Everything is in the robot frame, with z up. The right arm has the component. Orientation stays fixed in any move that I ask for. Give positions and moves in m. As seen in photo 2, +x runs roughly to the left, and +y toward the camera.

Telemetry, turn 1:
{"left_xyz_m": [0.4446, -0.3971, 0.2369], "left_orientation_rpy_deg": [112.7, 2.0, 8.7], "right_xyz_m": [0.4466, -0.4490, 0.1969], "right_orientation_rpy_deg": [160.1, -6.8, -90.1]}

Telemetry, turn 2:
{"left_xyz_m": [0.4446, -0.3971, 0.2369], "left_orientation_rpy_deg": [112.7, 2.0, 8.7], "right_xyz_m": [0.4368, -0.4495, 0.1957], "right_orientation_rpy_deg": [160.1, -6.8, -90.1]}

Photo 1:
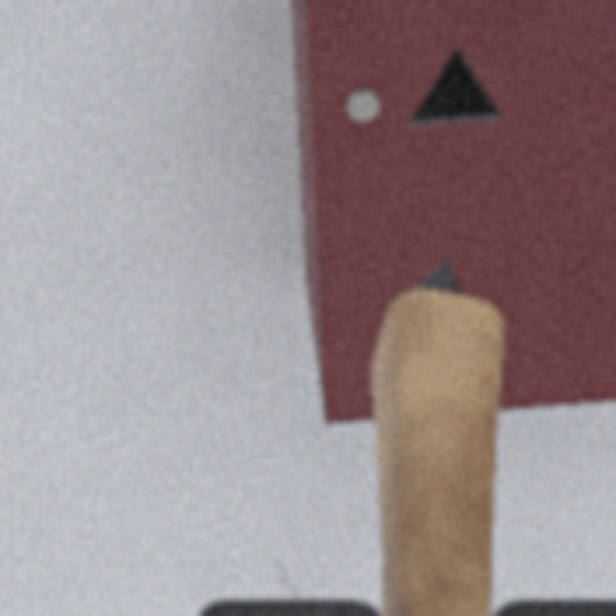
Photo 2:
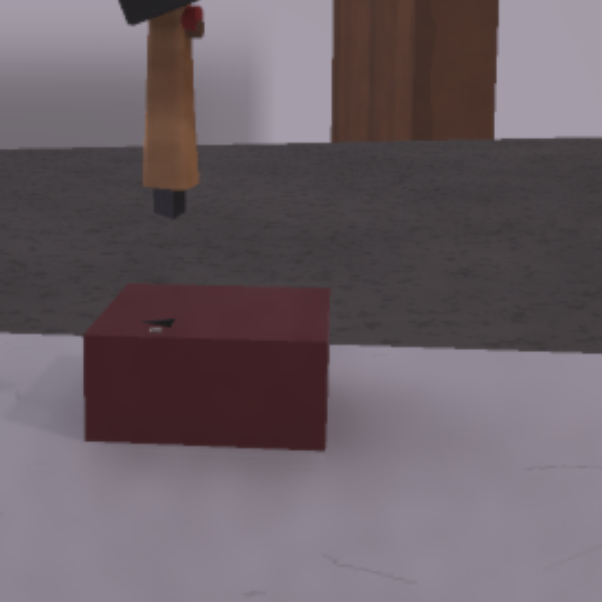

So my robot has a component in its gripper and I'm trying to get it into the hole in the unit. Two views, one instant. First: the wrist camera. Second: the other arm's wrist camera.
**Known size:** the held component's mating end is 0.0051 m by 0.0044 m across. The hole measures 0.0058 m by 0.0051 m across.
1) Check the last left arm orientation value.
[112.7, 2.0, 8.7]
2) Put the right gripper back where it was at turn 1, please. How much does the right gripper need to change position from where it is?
[0.0098, 0.0005, 0.0012]
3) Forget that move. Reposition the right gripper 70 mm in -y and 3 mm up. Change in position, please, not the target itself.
[0.0000, -0.0700, 0.0030]
